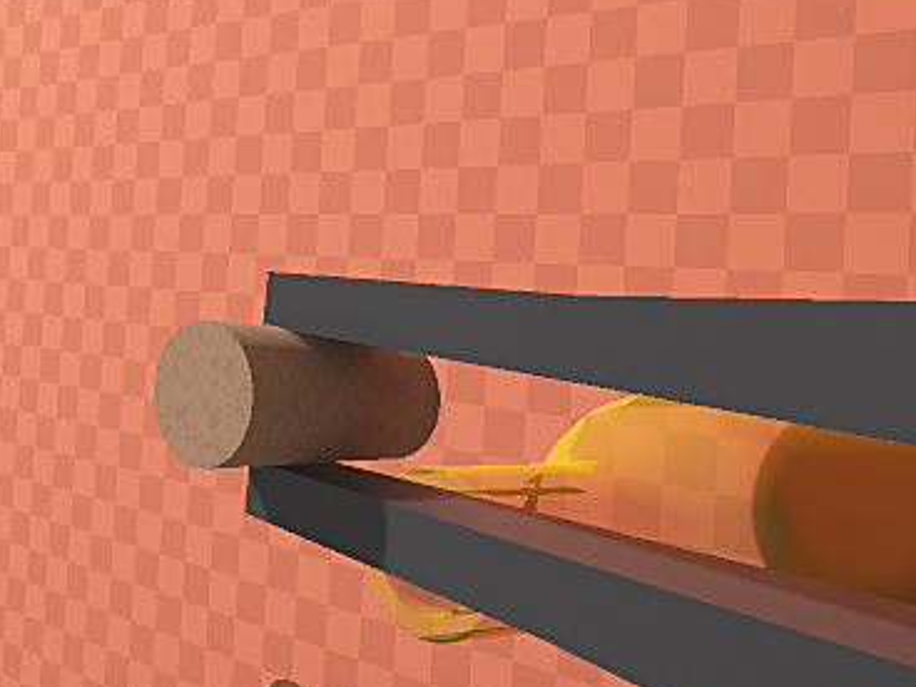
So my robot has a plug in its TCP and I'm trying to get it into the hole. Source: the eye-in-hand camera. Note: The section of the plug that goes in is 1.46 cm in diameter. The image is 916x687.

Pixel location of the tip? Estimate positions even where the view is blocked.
x=392, y=397
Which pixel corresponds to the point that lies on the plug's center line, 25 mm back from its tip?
x=225, y=394
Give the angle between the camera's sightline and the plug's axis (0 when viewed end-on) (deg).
42°
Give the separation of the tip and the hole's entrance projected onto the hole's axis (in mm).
16.4 mm
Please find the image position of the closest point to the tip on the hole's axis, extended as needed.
x=333, y=560
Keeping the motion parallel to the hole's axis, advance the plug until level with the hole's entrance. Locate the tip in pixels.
x=487, y=399
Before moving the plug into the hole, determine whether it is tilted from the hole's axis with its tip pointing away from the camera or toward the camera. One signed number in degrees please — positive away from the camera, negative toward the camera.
-1
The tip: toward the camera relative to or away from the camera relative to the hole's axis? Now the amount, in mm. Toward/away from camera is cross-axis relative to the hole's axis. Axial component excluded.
Toward, 10.8 mm
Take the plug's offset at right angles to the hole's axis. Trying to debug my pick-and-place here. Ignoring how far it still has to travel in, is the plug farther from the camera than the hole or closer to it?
Closer
